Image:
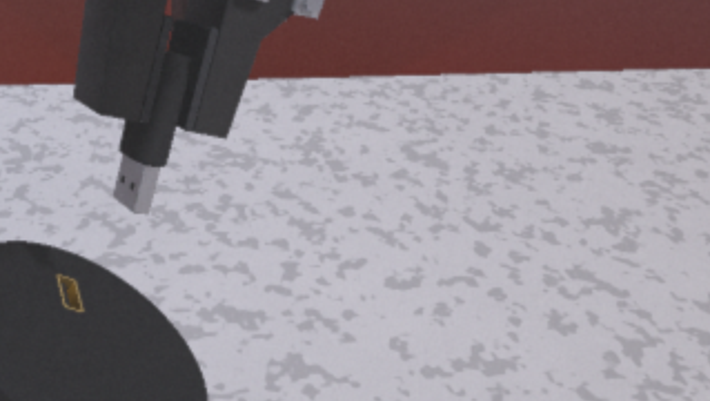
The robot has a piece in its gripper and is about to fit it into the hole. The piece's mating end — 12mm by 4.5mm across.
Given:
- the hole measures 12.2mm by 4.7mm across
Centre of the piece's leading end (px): (130, 205)
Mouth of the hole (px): (69, 293)
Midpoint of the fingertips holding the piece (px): (150, 118)
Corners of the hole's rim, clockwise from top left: (58, 275), (74, 280), (81, 310), (65, 306)
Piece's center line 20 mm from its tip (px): (149, 125)
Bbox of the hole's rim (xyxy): [58, 275, 81, 310]
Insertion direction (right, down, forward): [-0.56, 0.74, 0.38]
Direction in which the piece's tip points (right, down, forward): [-0.25, 0.92, 0.29]
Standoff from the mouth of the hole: 31.6 mm
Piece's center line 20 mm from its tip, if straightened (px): (175, 140)

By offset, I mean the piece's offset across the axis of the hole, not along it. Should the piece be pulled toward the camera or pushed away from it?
pushed

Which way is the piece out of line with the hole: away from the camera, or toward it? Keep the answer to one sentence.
It is out of line toward the camera.

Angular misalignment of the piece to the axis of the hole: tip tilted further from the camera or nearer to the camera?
Nearer

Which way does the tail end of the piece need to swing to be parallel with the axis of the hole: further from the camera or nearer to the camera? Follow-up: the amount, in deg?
Nearer, 7°

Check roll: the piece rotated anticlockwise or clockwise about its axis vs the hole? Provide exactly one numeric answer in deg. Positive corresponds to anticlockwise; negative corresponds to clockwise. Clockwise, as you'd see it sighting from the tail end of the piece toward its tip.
7

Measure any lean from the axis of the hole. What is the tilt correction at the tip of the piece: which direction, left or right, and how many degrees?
Left, 20°

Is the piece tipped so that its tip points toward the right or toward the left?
Its tip points toward the right.

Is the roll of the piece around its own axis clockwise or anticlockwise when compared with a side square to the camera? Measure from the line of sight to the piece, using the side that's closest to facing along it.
Anticlockwise
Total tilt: 21°
